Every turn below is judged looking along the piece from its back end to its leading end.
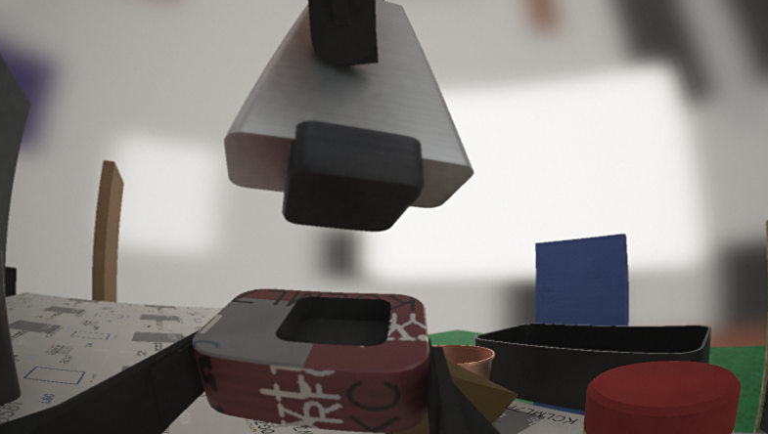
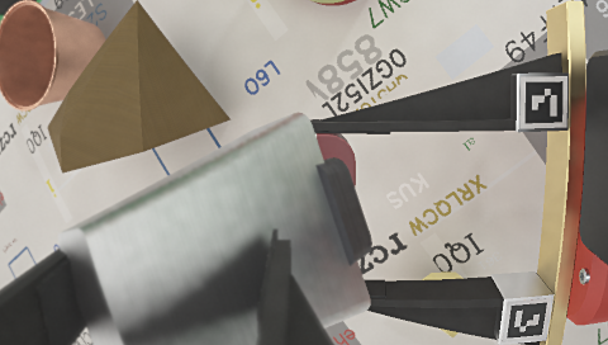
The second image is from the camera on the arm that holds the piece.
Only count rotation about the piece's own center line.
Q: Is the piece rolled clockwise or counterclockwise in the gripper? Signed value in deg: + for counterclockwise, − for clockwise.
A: 22
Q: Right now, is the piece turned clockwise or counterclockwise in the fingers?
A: counterclockwise
